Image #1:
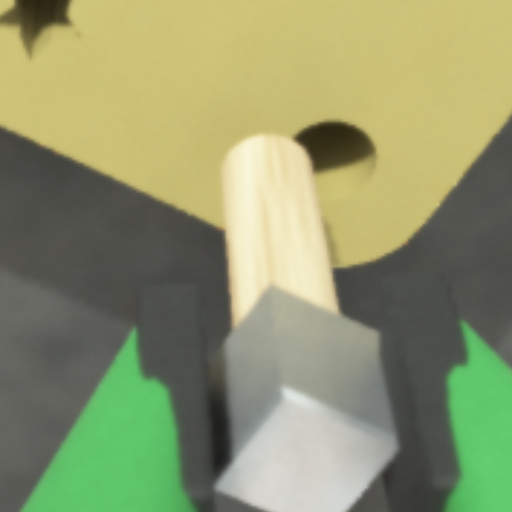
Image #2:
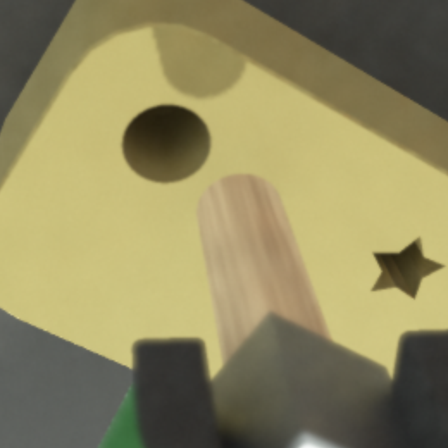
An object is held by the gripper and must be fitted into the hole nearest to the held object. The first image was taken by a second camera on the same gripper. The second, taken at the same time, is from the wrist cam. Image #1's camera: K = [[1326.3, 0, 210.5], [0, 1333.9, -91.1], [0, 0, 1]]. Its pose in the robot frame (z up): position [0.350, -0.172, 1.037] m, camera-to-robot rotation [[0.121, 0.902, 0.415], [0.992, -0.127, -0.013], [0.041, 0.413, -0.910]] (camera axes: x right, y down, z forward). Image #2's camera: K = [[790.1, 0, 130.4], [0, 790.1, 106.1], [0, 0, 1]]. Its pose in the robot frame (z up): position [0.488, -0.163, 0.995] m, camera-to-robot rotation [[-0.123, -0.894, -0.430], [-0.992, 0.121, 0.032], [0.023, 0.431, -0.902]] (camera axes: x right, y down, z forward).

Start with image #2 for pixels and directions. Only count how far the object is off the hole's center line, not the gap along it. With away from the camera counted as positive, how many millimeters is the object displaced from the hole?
6.0 mm
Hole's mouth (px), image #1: (329, 161)
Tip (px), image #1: (266, 173)
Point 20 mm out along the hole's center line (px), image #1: (353, 276)
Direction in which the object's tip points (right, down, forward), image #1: [-0.04, -0.41, 0.91]
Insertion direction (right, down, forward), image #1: [-0.04, -0.41, 0.91]
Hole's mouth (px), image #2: (166, 144)
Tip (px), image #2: (239, 210)
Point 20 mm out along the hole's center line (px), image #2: (179, 239)
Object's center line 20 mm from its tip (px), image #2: (270, 328)
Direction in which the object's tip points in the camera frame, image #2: [-0.02, -0.43, 0.90]
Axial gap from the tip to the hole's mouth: 8.2 mm
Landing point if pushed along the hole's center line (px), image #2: (229, 174)
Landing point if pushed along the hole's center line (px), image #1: (261, 130)
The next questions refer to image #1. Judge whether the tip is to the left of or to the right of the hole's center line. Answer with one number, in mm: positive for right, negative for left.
-7.2
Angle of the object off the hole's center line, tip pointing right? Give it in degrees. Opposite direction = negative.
0
